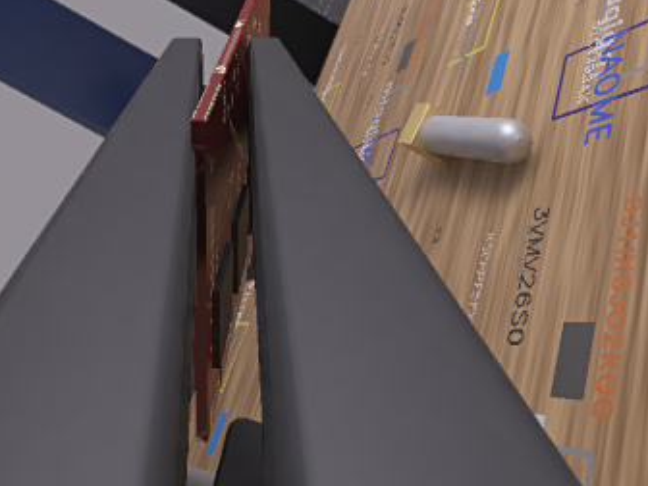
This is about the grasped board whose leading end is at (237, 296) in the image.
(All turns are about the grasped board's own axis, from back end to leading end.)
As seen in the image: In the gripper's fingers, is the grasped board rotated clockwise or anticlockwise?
clockwise
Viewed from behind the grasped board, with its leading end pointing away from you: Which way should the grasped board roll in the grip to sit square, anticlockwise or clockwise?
anticlockwise
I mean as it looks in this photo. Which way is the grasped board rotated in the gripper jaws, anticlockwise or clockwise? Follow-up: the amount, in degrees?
10.5° clockwise
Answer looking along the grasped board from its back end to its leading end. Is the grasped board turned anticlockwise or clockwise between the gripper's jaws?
clockwise
